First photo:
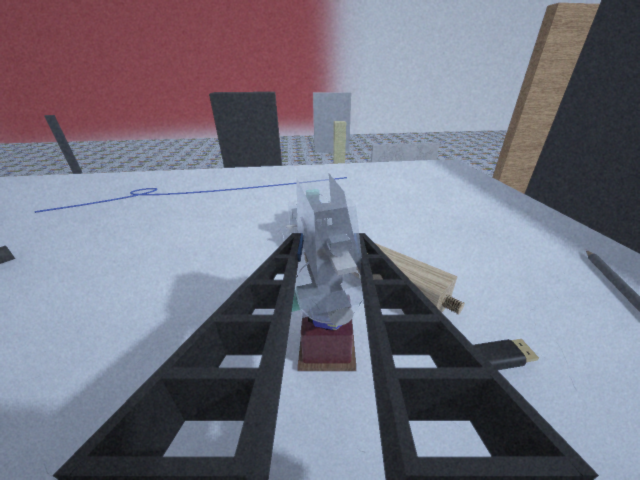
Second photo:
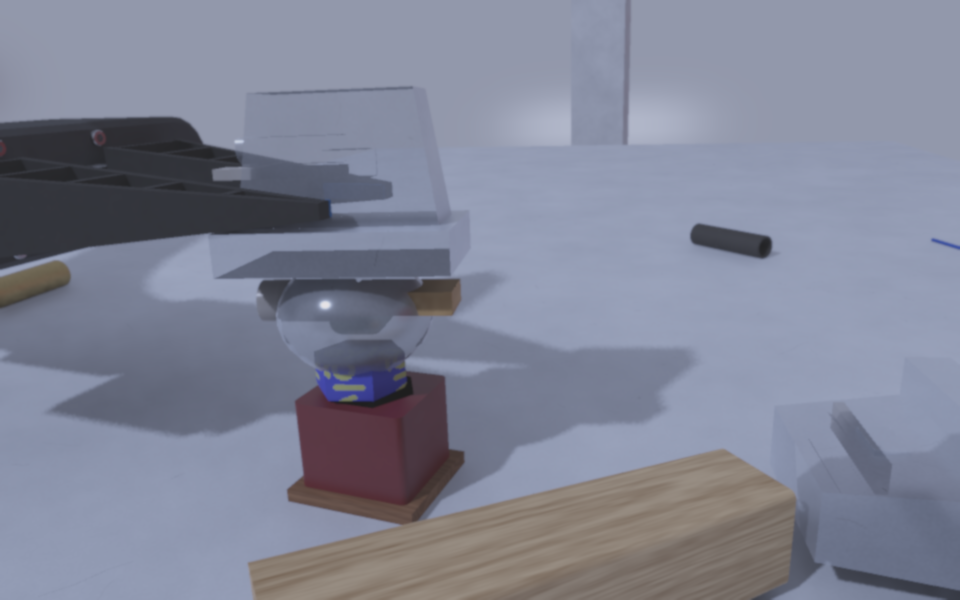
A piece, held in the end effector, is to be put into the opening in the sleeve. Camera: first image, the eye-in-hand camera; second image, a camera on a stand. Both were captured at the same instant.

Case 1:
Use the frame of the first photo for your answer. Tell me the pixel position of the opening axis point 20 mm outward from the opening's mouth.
[326, 287]

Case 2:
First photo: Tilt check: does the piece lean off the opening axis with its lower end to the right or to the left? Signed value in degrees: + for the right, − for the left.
3

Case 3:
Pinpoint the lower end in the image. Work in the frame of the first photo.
[330, 314]

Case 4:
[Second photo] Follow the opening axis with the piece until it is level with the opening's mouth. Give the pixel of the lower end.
[361, 390]

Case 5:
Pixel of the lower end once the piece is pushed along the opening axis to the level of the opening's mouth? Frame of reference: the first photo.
[330, 315]

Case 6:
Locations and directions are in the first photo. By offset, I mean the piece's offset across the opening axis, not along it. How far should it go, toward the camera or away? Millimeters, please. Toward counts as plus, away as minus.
-2.1 mm

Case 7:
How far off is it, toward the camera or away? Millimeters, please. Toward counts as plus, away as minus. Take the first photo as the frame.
+2.1 mm

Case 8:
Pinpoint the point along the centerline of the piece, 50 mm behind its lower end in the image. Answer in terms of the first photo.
[325, 242]

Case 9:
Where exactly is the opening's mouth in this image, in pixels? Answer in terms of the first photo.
[327, 313]

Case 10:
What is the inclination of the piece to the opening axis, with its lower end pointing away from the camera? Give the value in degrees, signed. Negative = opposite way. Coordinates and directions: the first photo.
1

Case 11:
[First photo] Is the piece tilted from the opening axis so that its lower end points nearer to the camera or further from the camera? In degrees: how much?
Further, 1°

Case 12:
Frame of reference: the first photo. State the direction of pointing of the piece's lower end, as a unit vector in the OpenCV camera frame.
[0.04, 0.84, 0.54]

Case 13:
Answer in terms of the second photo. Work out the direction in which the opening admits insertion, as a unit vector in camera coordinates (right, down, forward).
[0.04, 0.96, 0.28]

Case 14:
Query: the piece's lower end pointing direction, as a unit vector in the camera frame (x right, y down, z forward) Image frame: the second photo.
[0.04, 0.97, 0.24]

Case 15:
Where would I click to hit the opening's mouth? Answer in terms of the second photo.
[372, 388]

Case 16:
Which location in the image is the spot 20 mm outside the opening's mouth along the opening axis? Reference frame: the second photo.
[366, 319]

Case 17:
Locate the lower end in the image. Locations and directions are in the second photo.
[361, 386]

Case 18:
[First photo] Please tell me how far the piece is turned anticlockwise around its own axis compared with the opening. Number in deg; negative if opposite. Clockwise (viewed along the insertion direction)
15

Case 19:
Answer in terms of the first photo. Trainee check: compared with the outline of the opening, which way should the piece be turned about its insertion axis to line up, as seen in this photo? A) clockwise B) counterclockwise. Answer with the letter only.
A
